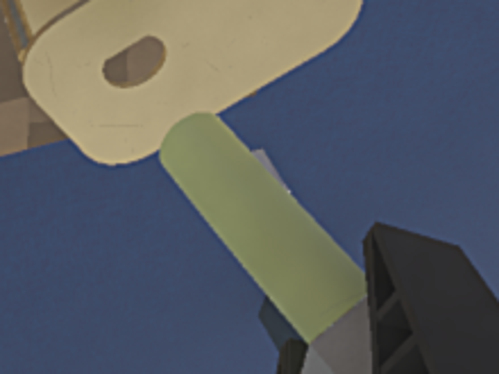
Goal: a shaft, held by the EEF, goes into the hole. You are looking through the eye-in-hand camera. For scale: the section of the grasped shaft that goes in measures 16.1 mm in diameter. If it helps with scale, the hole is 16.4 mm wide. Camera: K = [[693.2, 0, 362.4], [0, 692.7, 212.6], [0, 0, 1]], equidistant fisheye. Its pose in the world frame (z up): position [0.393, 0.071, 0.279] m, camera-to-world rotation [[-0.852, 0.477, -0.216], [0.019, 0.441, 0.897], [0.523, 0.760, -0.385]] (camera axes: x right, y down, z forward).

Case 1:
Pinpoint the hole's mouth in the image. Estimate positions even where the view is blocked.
(134, 62)

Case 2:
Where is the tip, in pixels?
(191, 142)

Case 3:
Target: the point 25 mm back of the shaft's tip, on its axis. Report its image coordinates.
(253, 214)

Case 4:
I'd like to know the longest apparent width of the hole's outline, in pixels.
69

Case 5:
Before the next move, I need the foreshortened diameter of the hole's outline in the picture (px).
46

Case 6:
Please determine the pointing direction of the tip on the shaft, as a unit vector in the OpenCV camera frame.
[-0.63, -0.63, 0.46]

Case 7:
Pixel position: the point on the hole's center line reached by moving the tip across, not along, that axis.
(177, 142)

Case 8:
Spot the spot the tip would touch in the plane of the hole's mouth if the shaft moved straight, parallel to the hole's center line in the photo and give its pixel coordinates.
(148, 63)

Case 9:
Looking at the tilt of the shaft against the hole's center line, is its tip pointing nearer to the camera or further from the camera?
Further

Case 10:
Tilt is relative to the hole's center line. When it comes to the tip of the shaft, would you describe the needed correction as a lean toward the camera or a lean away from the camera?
Toward

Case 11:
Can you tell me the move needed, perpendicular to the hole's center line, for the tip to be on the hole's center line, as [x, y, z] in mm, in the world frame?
[2.8, -2.5, 0.0]

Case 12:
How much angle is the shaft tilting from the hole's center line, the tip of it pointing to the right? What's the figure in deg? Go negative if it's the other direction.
-8

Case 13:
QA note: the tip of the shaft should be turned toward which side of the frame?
Right

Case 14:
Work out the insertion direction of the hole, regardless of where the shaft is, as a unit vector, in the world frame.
[0.00, 0.00, -1.00]

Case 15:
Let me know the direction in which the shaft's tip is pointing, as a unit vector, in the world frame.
[0.14, 0.12, -0.98]

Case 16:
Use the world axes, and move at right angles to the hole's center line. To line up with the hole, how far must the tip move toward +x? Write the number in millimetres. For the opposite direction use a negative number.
2.8

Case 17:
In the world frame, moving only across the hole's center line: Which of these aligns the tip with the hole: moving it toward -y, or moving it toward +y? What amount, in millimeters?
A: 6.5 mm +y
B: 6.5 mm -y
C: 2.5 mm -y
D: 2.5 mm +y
C
